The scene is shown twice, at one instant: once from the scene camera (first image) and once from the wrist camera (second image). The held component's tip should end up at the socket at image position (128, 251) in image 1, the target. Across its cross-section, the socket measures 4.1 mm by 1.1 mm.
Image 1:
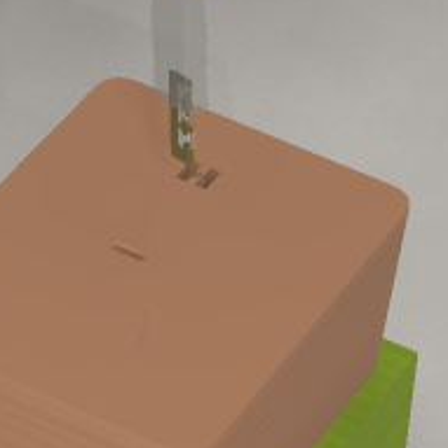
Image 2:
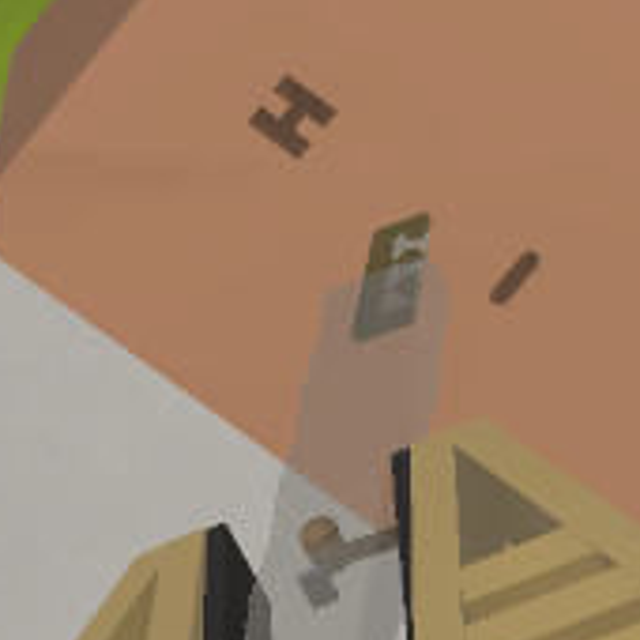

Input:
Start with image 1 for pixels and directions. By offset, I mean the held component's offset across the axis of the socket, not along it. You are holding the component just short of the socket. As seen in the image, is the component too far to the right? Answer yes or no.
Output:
Yes
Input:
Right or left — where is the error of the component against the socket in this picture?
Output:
Right
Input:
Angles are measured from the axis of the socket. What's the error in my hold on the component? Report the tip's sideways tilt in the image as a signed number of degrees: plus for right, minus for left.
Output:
8.6°
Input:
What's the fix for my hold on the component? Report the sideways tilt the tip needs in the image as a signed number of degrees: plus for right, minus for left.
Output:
-8.6°
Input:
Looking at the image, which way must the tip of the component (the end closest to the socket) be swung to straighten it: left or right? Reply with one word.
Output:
left
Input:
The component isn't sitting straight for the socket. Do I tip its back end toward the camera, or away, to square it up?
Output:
Toward
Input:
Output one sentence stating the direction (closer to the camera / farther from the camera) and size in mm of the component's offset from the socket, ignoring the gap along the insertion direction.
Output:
The component is 9 mm farther from the camera.
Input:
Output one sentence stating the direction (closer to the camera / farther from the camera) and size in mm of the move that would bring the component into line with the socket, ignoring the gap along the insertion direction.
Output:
Move it 9 mm closer to the camera.
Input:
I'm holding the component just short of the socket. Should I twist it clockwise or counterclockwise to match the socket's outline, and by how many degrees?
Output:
Counterclockwise, 25.5 degrees.
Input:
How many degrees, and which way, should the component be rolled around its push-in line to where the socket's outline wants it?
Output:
25.5° counterclockwise.
